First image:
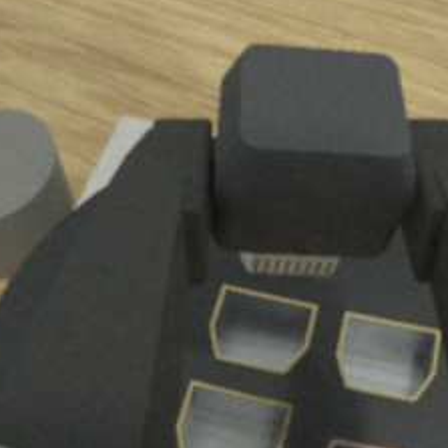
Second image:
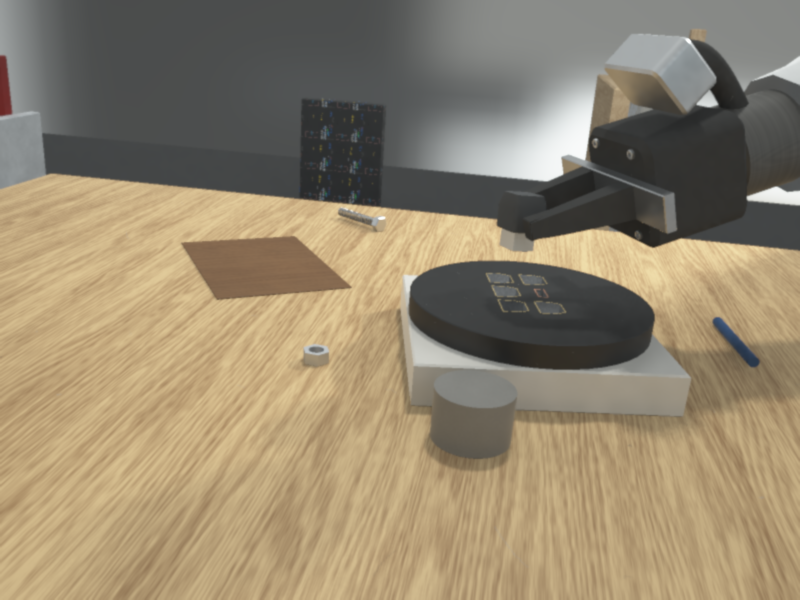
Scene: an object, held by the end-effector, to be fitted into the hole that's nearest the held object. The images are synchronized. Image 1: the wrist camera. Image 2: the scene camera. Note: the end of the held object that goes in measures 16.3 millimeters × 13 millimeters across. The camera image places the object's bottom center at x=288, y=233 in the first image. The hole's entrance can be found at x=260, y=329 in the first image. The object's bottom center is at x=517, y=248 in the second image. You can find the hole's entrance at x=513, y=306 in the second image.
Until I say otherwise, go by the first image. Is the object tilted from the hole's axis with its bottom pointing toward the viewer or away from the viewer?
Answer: away
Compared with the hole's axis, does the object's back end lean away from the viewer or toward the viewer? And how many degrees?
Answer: 3° toward
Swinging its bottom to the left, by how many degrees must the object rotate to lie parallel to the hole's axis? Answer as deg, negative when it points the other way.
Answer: -6
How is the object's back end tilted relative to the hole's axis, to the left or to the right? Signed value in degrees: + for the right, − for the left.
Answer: +6
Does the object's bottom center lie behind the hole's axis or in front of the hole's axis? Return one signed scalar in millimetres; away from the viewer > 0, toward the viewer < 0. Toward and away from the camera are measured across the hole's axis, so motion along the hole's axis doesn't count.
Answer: +0.3
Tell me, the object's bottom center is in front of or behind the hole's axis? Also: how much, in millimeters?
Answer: 0.3 mm behind
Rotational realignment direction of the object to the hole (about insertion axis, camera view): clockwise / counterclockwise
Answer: clockwise
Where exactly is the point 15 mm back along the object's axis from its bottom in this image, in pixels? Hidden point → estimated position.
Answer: x=305, y=172
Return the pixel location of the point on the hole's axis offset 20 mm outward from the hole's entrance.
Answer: x=260, y=273
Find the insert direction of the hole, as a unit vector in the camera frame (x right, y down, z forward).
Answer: [0.00, 0.65, 0.76]
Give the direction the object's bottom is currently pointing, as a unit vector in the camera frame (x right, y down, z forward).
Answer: [-0.10, 0.60, 0.80]
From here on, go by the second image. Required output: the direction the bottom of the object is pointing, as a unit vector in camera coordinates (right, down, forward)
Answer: [-0.09, 0.97, 0.24]
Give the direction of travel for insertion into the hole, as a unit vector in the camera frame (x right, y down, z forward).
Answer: [-0.06, 0.94, 0.35]
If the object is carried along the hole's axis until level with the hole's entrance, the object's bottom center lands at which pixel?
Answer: x=510, y=303
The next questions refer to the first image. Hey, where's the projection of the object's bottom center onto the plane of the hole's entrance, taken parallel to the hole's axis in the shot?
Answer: x=282, y=329
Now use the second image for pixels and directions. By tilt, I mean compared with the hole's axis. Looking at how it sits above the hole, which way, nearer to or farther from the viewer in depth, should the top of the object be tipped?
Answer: Toward the viewer
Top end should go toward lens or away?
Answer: toward
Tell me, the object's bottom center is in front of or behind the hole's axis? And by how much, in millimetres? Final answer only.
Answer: 3.5 mm behind
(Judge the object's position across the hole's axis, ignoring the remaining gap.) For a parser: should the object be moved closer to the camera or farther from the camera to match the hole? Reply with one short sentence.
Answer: It should be moved closer to the camera.
